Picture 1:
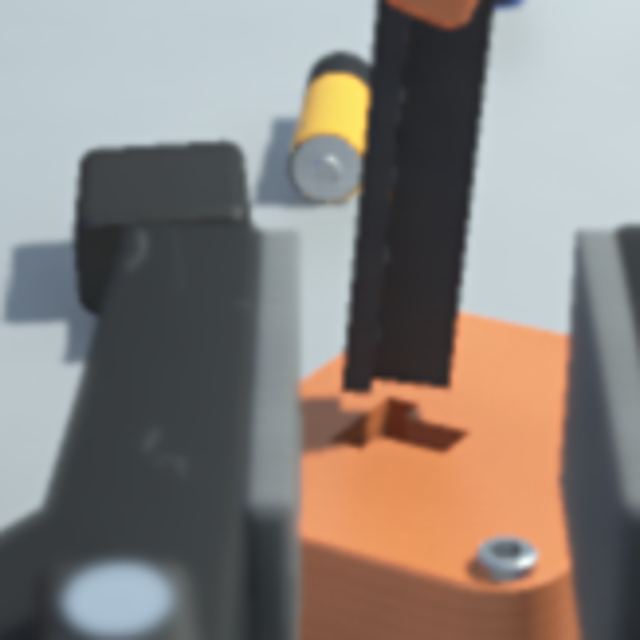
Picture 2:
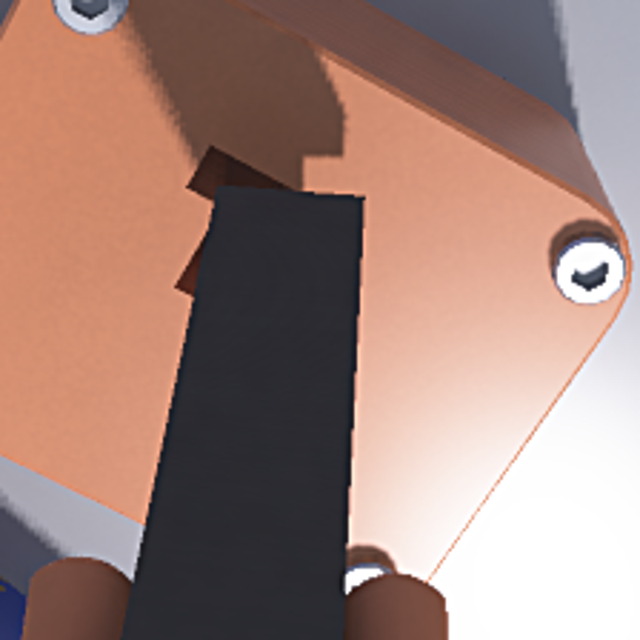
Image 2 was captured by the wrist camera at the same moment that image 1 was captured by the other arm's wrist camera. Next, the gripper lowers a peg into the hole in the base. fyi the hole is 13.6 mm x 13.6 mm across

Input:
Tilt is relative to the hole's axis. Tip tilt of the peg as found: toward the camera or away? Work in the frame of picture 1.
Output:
As found, the tip is tilted 4° away from the camera.
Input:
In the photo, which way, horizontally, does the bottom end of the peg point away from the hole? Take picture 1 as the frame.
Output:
Left
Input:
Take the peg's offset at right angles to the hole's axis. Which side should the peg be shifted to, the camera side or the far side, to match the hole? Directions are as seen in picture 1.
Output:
The camera side, 4 mm.
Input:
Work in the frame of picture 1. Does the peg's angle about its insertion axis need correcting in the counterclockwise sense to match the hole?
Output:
No.
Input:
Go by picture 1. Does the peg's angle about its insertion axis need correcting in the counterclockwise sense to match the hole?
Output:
No.
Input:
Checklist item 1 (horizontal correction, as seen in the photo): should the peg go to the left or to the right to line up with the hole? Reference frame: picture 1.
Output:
Right
